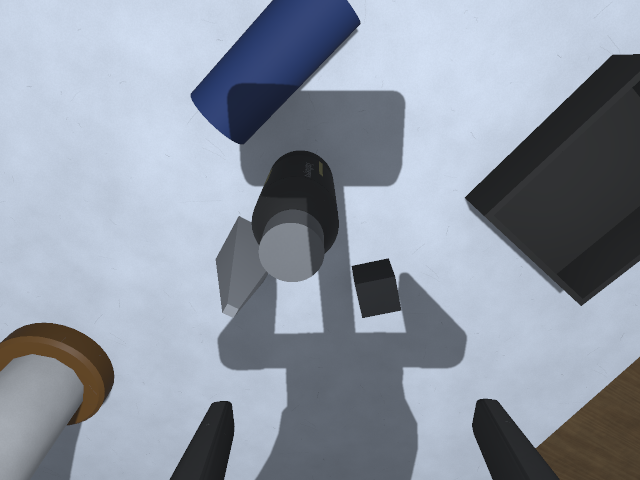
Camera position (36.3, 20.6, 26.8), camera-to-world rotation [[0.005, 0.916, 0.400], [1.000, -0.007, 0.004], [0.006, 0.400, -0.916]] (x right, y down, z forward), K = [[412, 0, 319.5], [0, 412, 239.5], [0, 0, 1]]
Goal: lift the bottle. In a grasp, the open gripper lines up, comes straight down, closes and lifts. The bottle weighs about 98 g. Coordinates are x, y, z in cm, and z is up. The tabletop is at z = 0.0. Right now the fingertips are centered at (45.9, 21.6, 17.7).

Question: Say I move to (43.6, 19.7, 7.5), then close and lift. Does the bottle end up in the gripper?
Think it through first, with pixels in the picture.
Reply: Open fingertips: (230, 220) and (371, 219)
Their height above the table: 7.5 cm
Way in: clear.
The fingers overlap it by 3.5 cm from their tips.
Width at the pads: 4.2 cm
Once gripped, the pads press on it head-on.
Weight: about 98 g
Center of mass: (297, 206), 0.2 cm horizontally from the middle of where it's gripped
The pads can hold that.
Answer: Yes.
